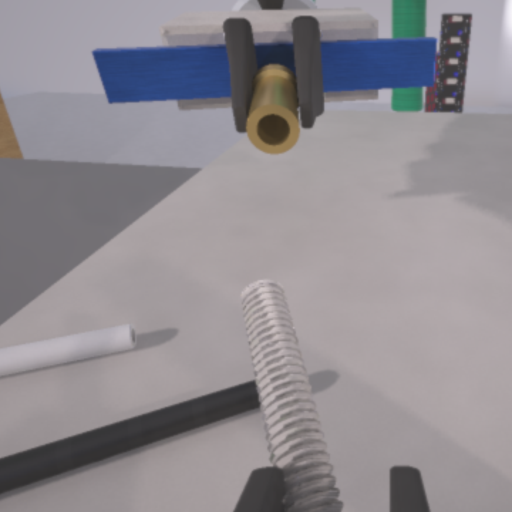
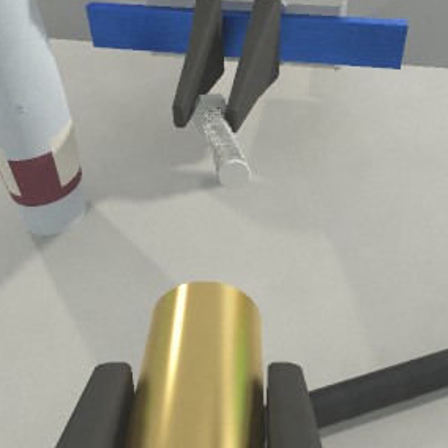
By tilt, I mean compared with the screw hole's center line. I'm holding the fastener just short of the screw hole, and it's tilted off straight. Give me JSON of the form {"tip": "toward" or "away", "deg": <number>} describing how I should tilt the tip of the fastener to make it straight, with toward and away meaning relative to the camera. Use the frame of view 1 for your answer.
{"tip": "away", "deg": 7}
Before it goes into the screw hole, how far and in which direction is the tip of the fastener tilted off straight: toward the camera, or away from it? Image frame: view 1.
7° toward the camera
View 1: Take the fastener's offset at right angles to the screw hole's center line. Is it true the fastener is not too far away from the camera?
No
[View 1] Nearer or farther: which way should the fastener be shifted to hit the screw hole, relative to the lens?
Nearer
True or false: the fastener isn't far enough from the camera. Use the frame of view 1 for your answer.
False
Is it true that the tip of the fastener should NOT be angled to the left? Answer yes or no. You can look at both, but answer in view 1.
yes
